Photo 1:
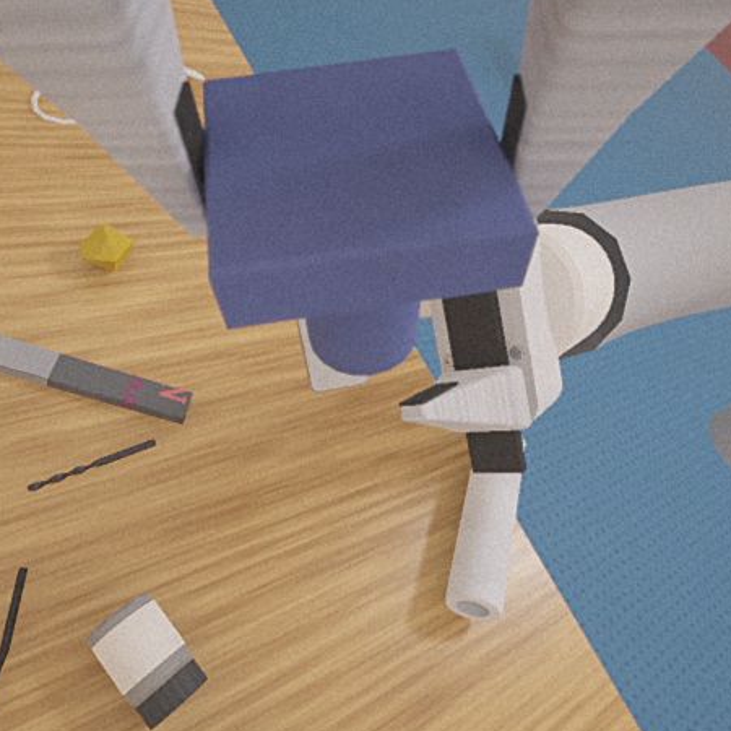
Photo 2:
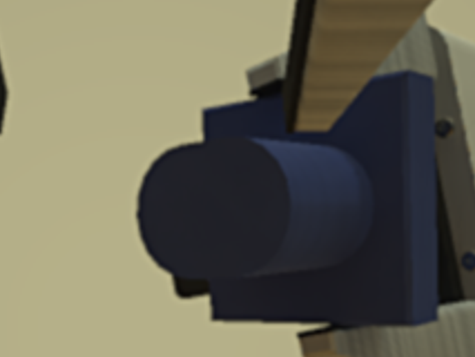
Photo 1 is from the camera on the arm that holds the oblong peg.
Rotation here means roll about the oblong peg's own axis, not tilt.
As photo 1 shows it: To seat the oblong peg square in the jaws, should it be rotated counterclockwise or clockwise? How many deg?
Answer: Clockwise, 10°
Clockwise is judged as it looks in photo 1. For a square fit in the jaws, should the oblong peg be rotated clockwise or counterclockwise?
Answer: Clockwise
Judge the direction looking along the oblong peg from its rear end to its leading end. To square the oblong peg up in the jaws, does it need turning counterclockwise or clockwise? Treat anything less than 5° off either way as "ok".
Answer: Clockwise
